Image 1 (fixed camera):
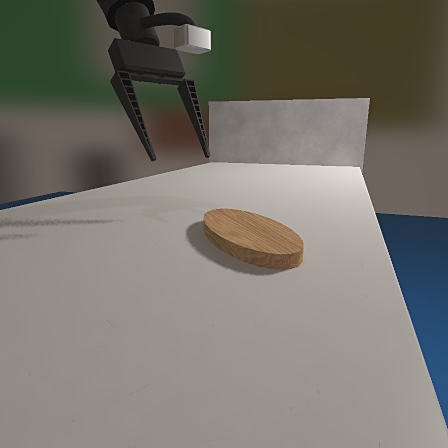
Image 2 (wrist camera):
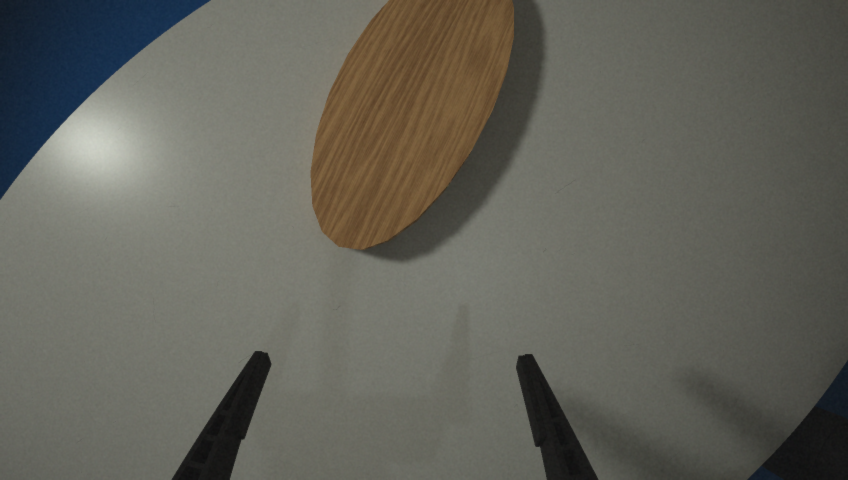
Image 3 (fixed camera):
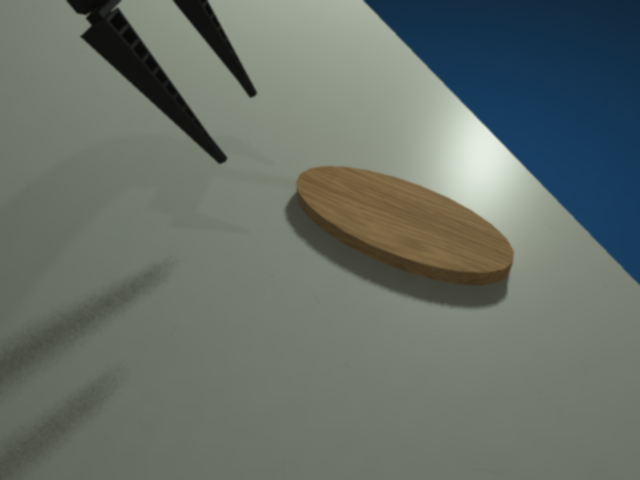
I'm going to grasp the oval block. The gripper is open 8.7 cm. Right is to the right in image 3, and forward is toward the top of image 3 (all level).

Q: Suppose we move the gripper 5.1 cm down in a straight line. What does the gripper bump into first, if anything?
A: Nothing
